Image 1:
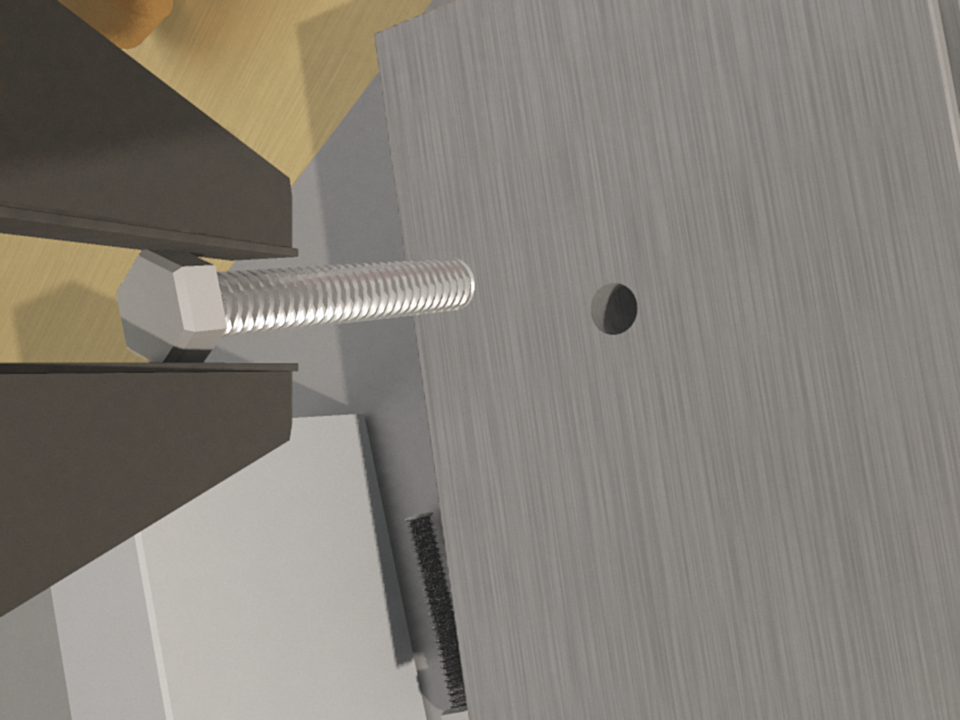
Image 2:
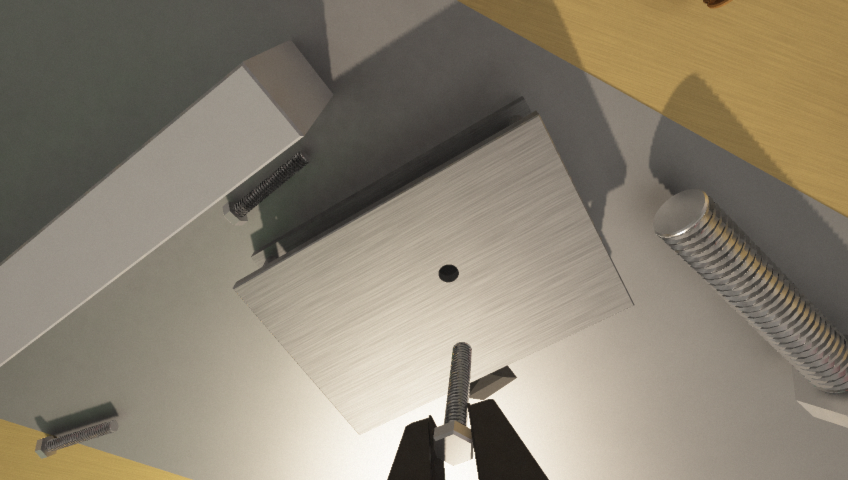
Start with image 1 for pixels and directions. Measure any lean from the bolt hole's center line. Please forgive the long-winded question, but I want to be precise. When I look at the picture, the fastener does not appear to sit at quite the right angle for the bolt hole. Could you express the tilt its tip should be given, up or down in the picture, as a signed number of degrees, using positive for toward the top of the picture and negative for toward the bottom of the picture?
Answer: -7°
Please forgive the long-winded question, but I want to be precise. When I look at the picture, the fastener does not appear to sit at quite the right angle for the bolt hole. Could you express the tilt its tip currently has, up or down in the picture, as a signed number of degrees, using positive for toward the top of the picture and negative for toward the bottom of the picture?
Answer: +7°
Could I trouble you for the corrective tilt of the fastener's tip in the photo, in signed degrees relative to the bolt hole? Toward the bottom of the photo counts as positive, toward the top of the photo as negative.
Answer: +7°
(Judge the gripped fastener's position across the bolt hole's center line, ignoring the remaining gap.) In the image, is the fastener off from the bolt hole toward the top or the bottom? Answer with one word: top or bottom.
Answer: top
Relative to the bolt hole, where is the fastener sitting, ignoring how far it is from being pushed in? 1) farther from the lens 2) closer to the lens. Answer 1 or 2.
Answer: 2
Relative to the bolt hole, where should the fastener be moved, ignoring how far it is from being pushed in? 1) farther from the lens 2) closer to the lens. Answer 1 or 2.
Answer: 1
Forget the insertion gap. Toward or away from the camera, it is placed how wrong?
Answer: Too much toward the camera
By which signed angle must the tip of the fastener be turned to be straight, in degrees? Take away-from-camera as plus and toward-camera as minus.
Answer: +4°
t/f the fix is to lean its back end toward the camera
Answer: true
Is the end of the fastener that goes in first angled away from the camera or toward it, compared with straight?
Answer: toward
